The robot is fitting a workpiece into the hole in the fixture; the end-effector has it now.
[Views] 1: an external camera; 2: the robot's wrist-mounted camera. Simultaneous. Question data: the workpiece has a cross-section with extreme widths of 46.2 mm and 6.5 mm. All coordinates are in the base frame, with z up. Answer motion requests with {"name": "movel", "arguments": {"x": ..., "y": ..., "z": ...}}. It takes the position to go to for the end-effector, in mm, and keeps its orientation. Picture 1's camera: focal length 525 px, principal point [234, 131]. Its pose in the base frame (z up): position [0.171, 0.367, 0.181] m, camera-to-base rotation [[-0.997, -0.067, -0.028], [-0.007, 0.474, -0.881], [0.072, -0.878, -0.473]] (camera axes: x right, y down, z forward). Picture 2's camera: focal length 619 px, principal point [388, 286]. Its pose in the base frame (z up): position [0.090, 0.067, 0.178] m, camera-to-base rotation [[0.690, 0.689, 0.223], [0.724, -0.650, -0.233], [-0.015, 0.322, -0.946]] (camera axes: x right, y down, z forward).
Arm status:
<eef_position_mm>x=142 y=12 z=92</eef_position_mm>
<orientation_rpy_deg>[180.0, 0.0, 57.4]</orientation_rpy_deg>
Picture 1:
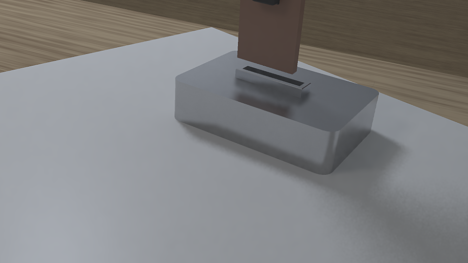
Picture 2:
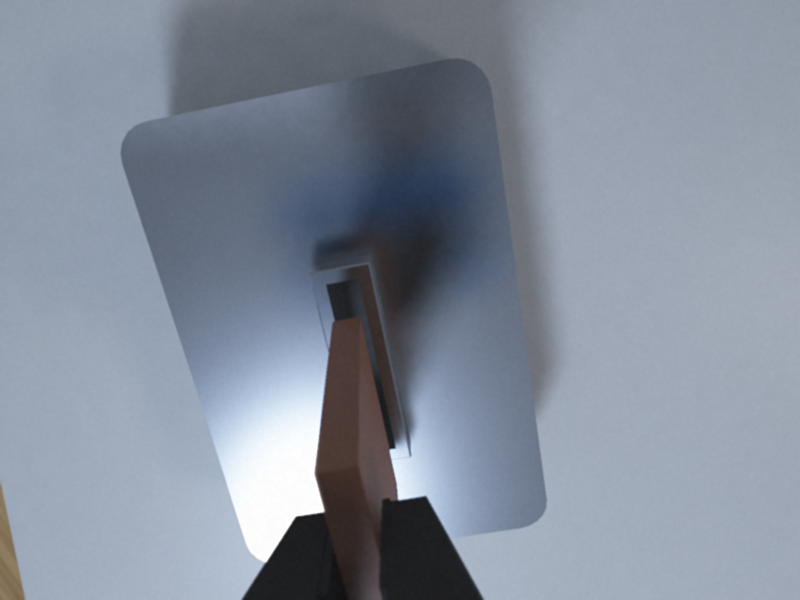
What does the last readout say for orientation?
[180.0, 0.0, 57.4]
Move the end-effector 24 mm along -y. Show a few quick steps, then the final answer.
Now at x=142 y=12 z=92
Move by x=0 y=-24 z=0
x: 142 + 0 = 142
y: 12 - 24 = -12
z: 92 + 0 = 92
Answer: {"name": "movel", "arguments": {"x": 142, "y": -12, "z": 92}}
